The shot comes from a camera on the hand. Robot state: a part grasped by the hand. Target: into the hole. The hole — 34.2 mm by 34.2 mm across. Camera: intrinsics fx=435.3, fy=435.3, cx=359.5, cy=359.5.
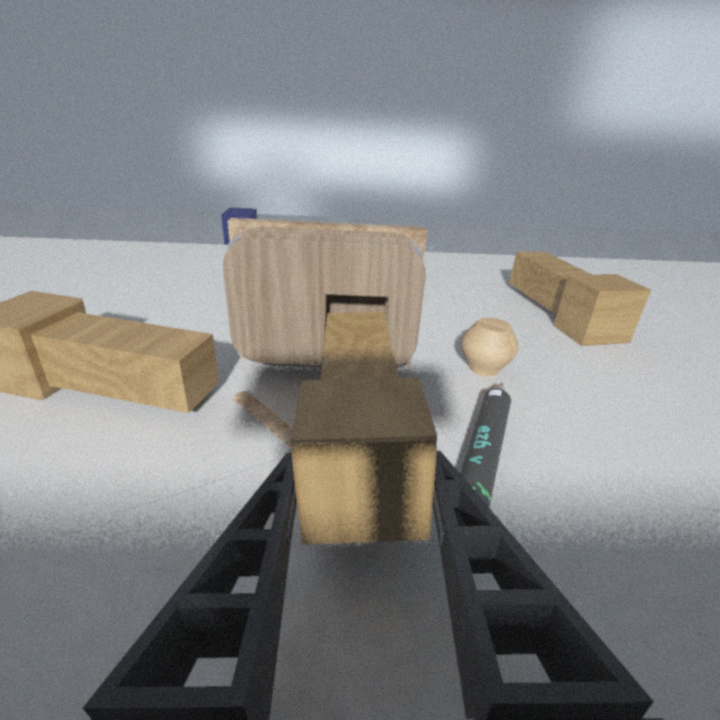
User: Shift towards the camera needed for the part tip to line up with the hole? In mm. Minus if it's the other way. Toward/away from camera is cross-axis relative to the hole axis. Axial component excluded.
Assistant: 7
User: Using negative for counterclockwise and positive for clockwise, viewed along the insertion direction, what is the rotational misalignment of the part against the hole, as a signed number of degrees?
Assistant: -4°
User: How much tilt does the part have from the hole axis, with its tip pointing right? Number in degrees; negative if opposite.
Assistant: -1
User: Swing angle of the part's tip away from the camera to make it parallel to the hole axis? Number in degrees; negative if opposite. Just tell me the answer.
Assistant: -3
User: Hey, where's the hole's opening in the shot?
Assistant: (355, 324)
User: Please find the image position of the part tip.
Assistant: (356, 338)
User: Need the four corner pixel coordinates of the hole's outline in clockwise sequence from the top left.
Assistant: (325, 294), (388, 297), (383, 352), (325, 350)
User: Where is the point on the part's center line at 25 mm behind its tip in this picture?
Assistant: (357, 357)
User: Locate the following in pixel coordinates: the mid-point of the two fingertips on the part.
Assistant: (363, 456)
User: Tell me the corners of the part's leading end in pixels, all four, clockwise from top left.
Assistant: (327, 313), (383, 311), (383, 361), (330, 363)
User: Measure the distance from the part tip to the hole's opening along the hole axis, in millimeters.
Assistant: 3
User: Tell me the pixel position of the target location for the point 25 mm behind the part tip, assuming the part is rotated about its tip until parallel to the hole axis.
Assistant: (356, 360)
